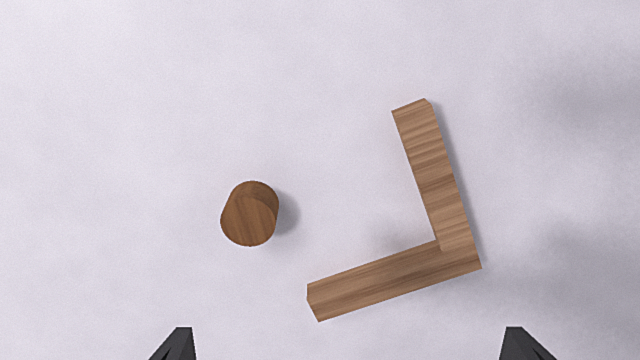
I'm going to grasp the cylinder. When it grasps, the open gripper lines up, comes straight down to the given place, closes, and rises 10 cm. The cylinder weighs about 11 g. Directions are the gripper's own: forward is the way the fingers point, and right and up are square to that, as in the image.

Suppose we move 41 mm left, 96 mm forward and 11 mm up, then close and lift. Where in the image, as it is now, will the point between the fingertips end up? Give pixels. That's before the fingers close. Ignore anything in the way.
[255, 185]

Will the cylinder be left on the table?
Yes.

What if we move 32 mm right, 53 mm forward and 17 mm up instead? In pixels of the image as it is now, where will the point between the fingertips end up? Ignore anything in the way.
[420, 217]

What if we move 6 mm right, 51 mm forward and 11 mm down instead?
[353, 276]

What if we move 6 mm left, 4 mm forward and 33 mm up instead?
[328, 247]

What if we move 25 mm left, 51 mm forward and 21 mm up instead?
[278, 209]

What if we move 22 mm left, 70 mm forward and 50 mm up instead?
[287, 124]
